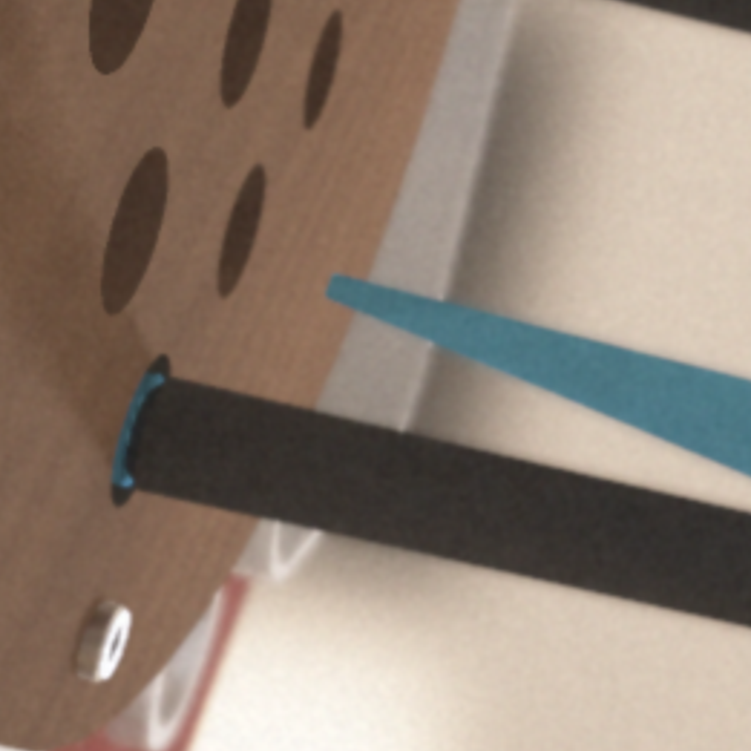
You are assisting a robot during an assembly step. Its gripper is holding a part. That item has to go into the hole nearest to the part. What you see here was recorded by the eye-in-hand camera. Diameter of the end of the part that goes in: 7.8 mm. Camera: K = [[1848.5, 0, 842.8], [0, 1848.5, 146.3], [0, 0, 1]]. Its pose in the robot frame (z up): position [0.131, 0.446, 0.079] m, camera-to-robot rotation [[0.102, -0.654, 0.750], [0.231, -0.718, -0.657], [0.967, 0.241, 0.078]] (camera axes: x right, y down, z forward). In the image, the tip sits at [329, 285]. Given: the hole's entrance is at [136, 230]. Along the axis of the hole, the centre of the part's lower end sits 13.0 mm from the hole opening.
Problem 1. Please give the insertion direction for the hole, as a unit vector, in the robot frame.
[0.00, 0.00, -1.00]
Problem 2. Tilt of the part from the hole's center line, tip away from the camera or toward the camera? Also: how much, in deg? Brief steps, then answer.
If it were straight, the part would be seen about 80° from end-on
It's seen about 83° from end-on
Its tail end leans 83 - 80 = 3° away from the camera, so its tip points toward the camera
Final answer: 3 degrees toward
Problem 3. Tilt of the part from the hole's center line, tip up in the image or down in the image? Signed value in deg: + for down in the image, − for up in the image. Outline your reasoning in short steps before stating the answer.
Tip at [329, 285]
20 mm back along its center line: [646, 391]
If it were straight, that would be at [655, 362]
The difference has a component of 30.9 px down in the image
At about 16.59 px/mm, that's 30.9 / 16.59 = 1.9 mm
Its tail end leans asin(1.9 / 20) = 5° that way, so its tip points up in the image
Final answer: -5
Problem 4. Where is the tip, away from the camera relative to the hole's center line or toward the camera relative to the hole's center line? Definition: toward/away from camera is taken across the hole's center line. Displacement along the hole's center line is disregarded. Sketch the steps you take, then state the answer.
Tip at [329, 285], hole at [136, 230]
Gap along the axis ≈ 13.0 mm
Pushed straight in, it lands at [112, 233]
Its miss has a component of 22.0 px toward the camera
Scale that way ≈ 4.69 px/mm
Offset = 22.0 / 4.69 = 4.7 mm
Final answer: Toward
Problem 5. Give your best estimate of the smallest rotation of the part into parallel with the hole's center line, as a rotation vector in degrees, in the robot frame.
[-6, 2, 0]
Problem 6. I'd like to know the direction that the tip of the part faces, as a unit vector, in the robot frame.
[0.04, 0.10, -0.99]
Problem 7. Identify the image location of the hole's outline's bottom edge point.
[111, 315]
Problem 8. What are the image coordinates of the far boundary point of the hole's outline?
[158, 236]
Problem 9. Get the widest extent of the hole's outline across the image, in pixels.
176
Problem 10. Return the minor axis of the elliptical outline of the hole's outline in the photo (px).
48
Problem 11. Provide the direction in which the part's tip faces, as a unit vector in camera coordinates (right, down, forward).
[-0.94, -0.33, -0.12]
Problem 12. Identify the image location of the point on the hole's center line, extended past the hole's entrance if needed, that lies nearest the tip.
[344, 280]
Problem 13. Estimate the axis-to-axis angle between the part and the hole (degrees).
6
